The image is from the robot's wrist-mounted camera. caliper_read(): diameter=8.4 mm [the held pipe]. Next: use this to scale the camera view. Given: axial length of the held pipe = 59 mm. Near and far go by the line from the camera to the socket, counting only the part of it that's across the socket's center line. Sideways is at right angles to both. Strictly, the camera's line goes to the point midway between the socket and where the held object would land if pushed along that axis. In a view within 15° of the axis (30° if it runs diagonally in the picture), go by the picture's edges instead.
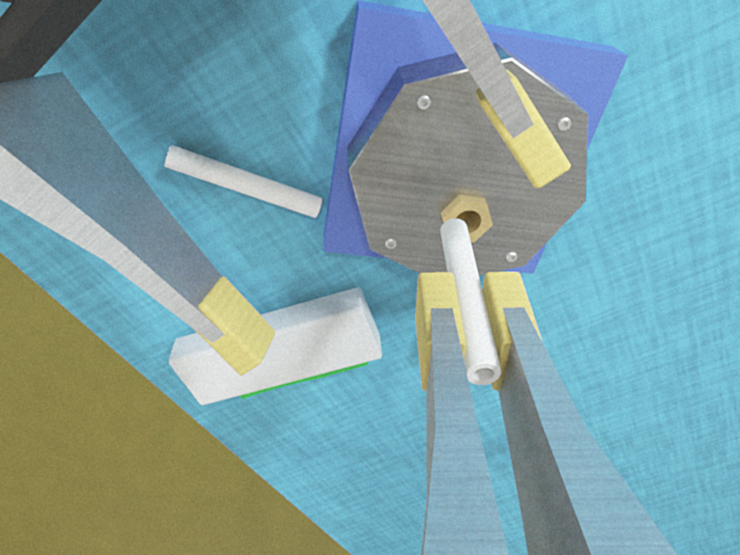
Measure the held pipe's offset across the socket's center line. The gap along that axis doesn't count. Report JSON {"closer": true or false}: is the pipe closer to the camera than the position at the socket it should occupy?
{"closer": true}
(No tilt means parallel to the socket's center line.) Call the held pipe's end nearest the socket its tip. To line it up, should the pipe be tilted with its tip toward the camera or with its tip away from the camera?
Tilt it 2.0° with its tip away from the camera.
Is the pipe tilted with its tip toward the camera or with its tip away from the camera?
It's tilted 2.0° with its tip toward the camera.
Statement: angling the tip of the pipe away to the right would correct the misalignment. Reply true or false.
false
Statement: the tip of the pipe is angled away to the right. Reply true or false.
true
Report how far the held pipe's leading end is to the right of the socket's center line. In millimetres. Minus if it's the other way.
-5.2
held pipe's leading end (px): (453, 229)
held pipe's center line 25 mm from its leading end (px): (464, 280)
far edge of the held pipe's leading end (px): (457, 239)
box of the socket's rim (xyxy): [454, 210, 481, 233]
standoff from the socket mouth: 14.6 mm
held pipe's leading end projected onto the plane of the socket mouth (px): (445, 207)
